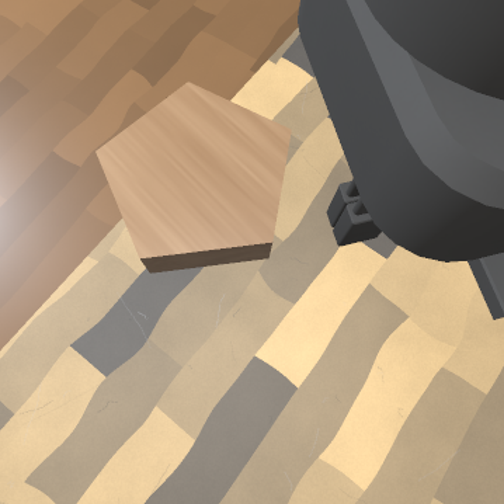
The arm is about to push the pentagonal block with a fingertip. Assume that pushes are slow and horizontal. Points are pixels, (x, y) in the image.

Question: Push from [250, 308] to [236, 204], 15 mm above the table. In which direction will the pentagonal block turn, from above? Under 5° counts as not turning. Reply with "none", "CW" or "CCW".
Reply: CCW

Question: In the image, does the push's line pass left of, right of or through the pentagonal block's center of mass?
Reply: Right of it

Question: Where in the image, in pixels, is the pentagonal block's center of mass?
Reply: [199, 180]

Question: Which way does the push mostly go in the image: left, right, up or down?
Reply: up
